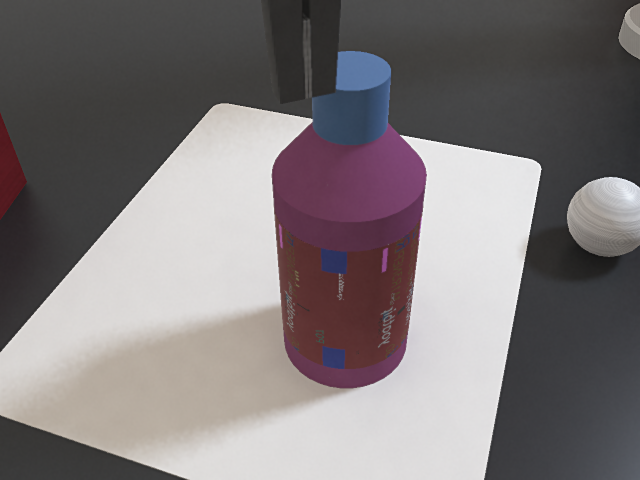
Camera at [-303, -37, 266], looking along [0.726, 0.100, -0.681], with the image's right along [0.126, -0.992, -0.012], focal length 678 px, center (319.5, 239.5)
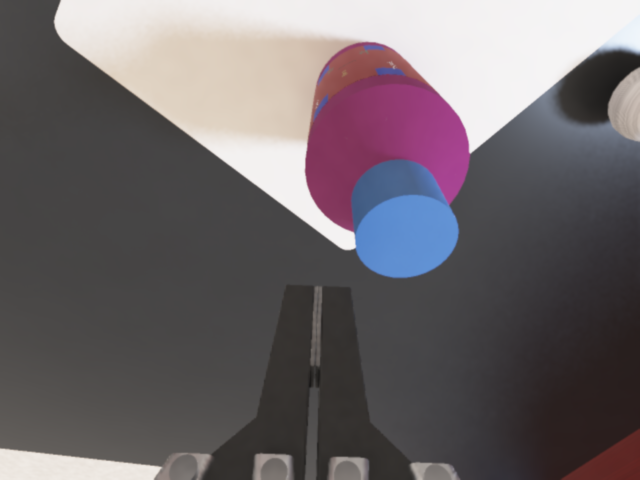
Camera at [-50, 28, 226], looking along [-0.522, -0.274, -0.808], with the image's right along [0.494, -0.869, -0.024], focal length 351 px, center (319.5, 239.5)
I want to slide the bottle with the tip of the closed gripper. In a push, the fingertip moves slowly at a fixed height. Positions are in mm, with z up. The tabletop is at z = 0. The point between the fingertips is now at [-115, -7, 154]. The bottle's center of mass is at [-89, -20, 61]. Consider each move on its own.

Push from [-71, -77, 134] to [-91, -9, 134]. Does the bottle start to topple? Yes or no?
Yes

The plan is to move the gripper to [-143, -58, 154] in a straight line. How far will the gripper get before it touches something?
All the way

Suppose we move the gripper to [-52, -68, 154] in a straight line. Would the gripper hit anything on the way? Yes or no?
No
